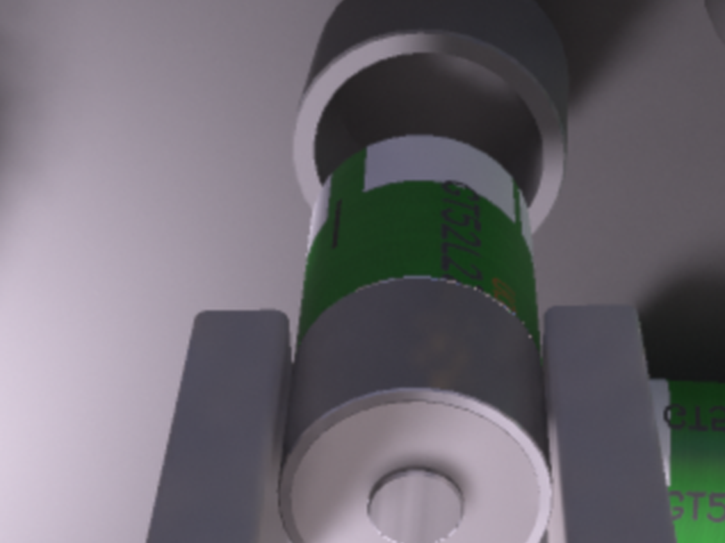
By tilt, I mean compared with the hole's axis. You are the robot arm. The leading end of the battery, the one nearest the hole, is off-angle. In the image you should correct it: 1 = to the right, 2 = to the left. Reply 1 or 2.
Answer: 1
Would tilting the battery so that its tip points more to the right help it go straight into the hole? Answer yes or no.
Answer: yes
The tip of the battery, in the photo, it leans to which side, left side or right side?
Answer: left
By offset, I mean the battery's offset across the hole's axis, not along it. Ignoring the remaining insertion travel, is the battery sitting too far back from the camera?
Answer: Yes.
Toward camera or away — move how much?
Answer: 1.7 mm toward the camera.
